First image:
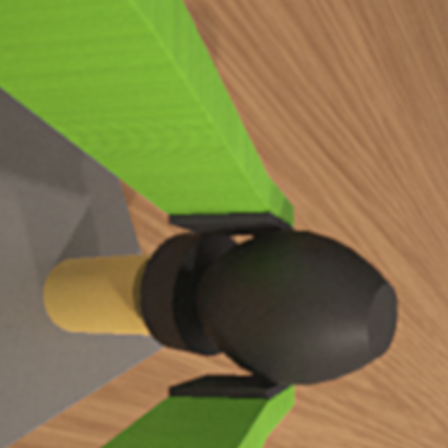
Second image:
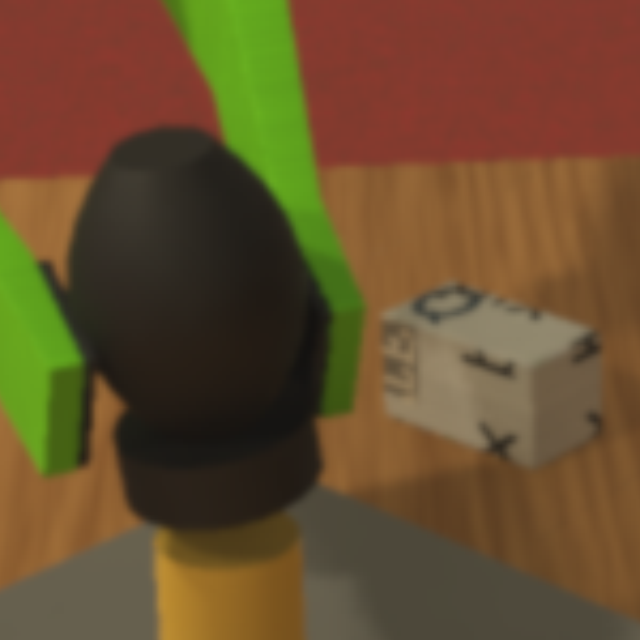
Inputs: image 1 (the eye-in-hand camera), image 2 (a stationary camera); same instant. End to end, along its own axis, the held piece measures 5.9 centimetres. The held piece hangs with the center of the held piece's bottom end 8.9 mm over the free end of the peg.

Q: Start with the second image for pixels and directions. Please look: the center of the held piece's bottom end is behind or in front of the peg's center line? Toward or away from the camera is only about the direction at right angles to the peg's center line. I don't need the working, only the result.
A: Behind
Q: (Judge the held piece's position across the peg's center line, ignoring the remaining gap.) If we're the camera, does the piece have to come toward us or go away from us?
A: toward us
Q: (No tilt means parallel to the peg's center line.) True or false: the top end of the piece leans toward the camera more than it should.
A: True
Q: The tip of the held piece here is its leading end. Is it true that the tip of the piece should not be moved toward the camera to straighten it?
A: No
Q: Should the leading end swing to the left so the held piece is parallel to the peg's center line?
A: Yes
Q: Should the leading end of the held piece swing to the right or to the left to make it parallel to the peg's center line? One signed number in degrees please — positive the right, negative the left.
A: -7
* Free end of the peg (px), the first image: (165, 294)
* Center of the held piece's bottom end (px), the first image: (185, 291)
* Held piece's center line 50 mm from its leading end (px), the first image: (348, 315)
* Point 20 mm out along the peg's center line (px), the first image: (220, 293)
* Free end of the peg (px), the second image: (227, 535)
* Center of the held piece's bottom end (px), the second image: (224, 480)
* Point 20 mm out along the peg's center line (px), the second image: (221, 422)
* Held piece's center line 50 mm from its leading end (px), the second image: (170, 199)
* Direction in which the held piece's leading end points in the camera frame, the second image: [0.11, 0.90, 0.43]
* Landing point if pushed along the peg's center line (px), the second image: (227, 530)
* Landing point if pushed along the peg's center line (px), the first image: (161, 292)
